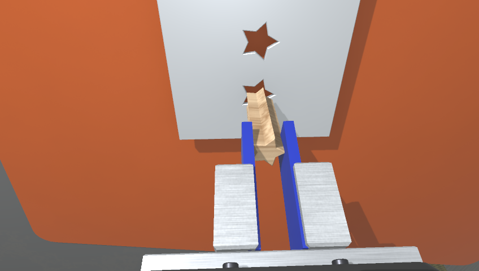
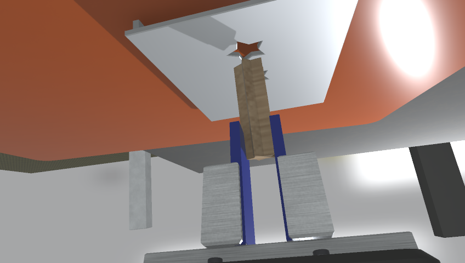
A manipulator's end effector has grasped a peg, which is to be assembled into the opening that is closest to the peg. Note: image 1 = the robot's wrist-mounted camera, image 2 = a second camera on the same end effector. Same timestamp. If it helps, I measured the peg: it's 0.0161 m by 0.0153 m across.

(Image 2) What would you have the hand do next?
Shift the peg 0.8 mm towards the camera. Then push it straight in.
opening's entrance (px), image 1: (257, 95)
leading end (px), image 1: (258, 99)
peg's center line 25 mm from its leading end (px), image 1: (262, 122)
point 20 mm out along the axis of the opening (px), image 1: (260, 111)
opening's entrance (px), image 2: (246, 51)
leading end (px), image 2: (249, 64)
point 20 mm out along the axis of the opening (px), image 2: (251, 85)
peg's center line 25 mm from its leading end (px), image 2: (255, 108)
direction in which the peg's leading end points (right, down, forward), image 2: [-0.11, -0.96, 0.27]
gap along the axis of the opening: 7.2 mm
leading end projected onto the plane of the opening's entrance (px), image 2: (247, 52)
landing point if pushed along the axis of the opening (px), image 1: (257, 94)
